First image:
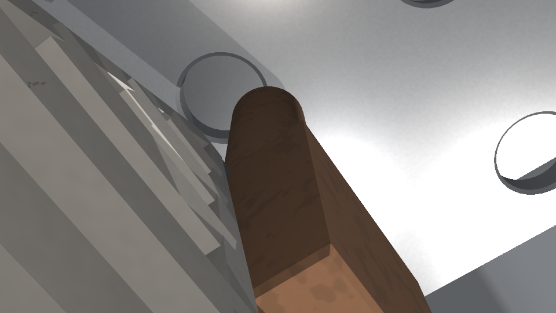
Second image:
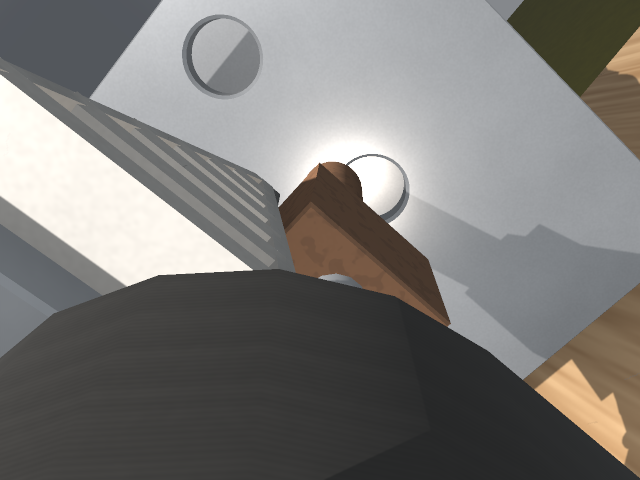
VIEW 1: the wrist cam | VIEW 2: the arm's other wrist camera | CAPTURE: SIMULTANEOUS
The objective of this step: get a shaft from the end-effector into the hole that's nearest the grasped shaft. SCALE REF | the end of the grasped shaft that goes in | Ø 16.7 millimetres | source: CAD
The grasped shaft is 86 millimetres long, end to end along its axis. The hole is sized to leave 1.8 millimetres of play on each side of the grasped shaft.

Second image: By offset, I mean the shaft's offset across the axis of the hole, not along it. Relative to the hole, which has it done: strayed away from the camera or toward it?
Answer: toward
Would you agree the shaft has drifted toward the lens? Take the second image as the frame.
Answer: Yes
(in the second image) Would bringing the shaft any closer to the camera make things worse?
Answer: Yes
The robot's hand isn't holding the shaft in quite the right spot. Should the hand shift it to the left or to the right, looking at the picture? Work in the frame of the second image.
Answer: It should shift it to the right.
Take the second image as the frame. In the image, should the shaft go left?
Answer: No
